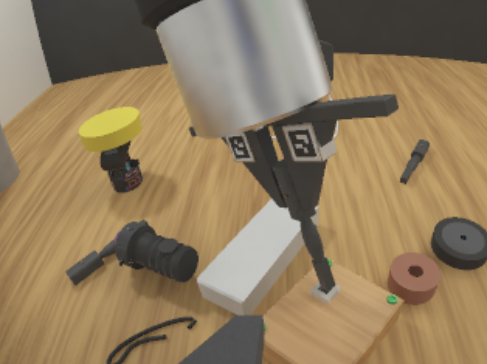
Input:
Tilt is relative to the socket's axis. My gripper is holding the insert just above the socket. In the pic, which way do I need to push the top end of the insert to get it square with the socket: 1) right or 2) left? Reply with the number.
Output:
1
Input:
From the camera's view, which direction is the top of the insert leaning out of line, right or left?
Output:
Left
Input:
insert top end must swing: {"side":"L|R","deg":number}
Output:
{"side":"R","deg":17}
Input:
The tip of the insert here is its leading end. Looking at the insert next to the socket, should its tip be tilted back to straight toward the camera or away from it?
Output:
Its tip should be tilted back away from the camera.
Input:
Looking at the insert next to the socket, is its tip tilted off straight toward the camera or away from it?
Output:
Its tip is tilted off toward the camera.
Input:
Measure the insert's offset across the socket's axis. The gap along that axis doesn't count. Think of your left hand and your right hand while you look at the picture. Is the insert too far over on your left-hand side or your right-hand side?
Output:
It's too far over on the right-hand side.
